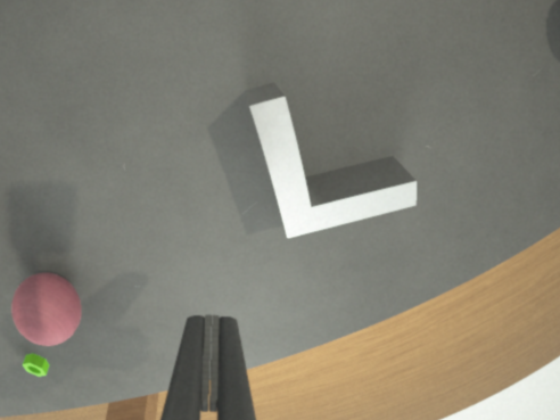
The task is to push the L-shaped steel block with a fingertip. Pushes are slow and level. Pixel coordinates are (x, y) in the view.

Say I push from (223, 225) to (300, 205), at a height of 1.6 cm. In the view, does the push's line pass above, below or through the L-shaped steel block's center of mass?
Below it

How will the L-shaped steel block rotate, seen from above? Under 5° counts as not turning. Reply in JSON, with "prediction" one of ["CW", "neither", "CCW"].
{"prediction": "CCW"}
